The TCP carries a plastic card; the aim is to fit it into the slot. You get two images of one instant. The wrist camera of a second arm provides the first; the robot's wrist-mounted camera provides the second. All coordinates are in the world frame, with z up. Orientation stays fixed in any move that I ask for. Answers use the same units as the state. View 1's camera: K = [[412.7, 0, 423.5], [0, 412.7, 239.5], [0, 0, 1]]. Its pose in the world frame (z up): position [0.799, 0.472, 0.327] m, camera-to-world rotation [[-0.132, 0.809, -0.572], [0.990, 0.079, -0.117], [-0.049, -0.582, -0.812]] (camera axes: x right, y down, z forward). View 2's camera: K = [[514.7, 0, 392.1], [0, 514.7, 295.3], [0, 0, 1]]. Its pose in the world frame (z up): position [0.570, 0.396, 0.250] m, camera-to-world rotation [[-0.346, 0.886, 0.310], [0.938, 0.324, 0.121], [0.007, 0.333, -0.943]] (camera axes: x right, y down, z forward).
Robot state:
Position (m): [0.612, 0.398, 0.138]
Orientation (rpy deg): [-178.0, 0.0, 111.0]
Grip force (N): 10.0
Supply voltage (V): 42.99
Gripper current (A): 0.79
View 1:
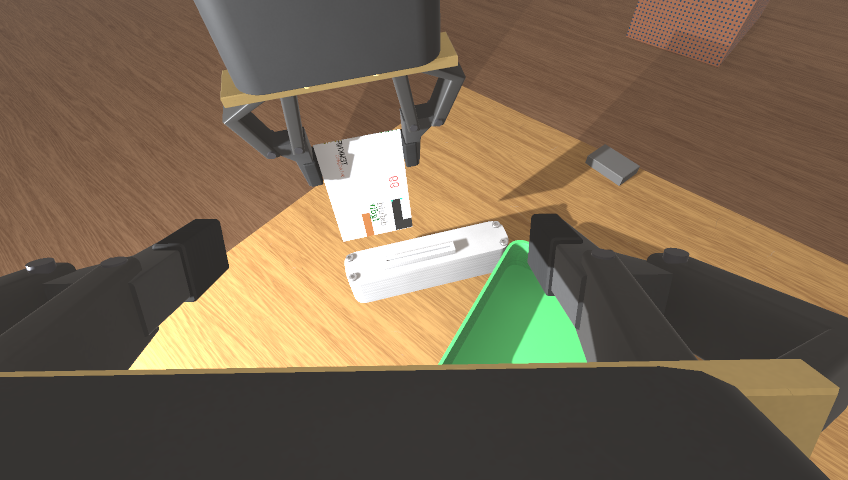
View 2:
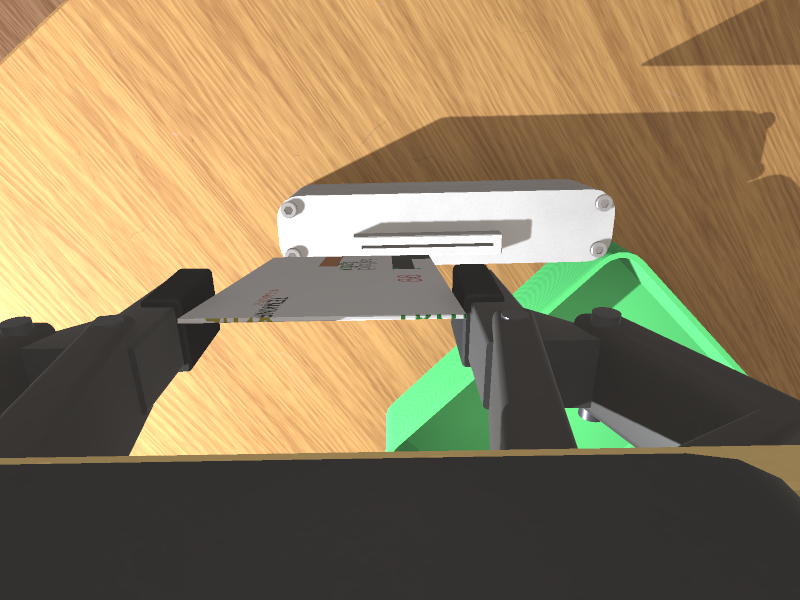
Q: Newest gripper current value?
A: 0.79 A
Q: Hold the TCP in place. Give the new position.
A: [0.612, 0.398, 0.138]
